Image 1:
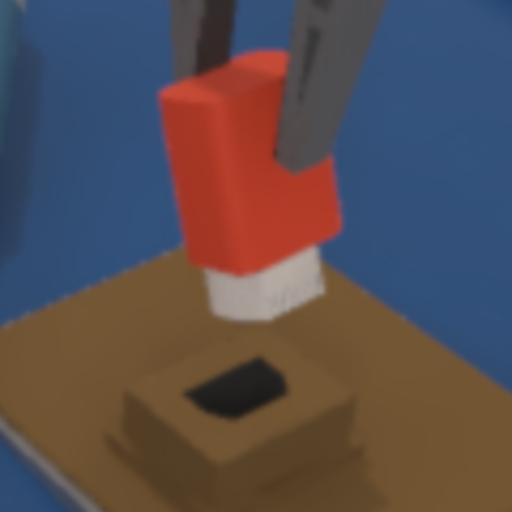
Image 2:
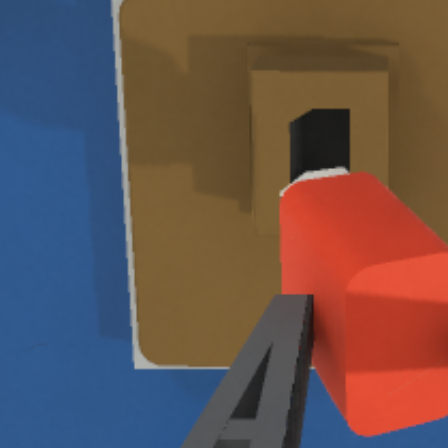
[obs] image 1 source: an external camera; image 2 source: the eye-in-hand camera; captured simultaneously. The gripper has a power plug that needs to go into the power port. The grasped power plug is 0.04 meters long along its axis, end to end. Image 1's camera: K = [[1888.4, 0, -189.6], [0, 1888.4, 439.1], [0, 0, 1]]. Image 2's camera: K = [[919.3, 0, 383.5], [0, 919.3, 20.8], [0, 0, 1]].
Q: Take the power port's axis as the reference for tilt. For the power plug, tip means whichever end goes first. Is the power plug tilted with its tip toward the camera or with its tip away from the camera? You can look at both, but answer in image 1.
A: It's tilted 14° with its tip toward the camera.

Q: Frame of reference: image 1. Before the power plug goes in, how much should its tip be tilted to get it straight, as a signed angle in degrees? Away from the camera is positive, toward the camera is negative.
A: +14°

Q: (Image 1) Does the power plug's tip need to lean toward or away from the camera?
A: It needs to lean away from the camera.

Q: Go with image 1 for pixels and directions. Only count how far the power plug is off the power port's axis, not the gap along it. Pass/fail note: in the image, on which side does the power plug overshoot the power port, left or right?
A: Right

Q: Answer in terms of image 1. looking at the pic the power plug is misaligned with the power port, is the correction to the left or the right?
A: to the left

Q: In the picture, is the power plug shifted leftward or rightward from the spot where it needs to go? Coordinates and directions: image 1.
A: It's shifted rightward.

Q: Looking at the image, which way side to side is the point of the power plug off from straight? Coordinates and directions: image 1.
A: Right

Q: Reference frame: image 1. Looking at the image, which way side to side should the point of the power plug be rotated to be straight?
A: Left

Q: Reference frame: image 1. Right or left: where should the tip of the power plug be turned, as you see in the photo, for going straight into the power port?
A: left

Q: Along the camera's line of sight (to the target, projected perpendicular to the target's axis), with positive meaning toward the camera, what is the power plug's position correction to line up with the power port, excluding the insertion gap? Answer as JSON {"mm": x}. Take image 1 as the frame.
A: {"mm": 3.4}

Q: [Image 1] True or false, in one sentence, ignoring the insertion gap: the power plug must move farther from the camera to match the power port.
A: False, it must not move farther from the camera.

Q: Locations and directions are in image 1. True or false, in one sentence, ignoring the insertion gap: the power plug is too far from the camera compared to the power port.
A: True, it is too far from the camera.
